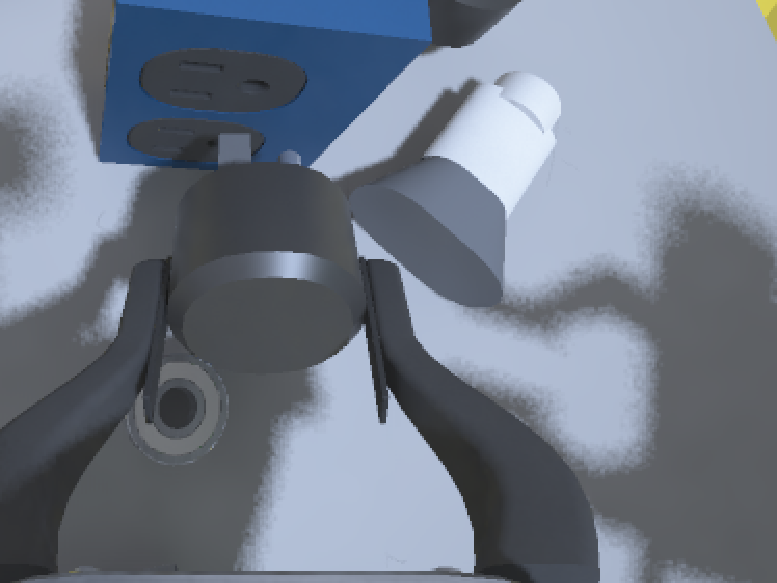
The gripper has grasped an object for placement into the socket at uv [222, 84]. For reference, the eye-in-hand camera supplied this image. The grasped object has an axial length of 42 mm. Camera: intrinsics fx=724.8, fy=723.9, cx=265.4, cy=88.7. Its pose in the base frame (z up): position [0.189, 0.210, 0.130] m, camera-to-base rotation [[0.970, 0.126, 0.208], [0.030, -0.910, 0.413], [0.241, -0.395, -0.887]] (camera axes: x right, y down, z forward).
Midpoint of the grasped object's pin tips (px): (260, 158)
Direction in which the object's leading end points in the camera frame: [-0.03, -0.57, 0.82]
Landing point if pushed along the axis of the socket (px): (260, 120)
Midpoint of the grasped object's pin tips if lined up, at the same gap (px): (221, 126)
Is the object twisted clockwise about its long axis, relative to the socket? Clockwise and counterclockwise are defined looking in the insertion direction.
No
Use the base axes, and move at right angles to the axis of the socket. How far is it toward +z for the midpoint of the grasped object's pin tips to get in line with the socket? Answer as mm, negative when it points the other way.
+16.5
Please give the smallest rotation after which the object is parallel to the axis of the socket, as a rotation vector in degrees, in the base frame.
[30, 1, 5]
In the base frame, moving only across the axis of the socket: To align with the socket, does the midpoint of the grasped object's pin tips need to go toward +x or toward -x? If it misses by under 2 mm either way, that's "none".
-x
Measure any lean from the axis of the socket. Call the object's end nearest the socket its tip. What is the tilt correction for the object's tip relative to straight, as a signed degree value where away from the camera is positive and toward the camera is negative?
-31°
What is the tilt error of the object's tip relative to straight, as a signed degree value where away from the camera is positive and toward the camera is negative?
+31°
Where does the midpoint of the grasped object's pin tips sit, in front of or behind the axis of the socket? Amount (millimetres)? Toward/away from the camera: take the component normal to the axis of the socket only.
Behind, 18.5 mm
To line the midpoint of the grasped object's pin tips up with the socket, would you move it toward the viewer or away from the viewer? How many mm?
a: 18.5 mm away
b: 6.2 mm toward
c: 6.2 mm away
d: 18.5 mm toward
d
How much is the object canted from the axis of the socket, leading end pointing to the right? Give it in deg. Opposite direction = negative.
-1
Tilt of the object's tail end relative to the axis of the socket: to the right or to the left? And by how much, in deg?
Right, 1 degree
